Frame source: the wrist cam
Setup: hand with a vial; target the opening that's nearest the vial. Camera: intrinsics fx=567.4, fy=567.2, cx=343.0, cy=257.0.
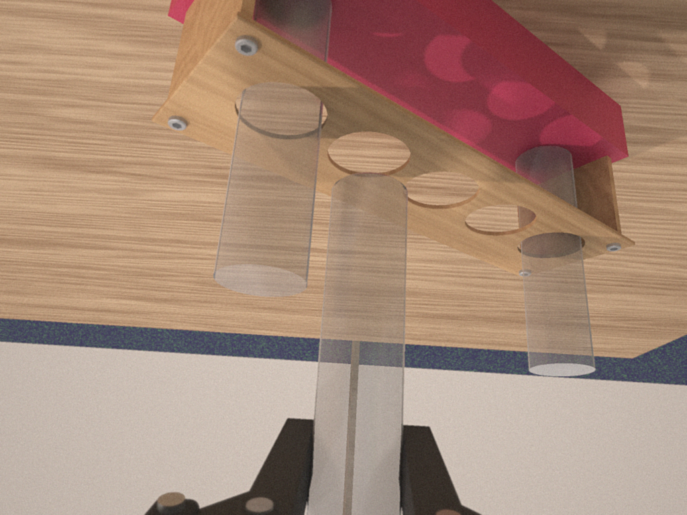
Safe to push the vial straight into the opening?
Yes. It's lined up and straight, so push it straight in.

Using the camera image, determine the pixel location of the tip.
(369,190)

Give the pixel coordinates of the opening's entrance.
(368,156)

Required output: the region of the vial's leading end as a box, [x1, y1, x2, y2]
[335, 172, 403, 206]

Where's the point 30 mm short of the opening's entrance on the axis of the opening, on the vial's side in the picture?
(364,249)

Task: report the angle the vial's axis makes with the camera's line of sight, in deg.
61°

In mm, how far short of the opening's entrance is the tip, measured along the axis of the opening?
11.3 mm

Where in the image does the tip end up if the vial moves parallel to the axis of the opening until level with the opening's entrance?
(371,156)
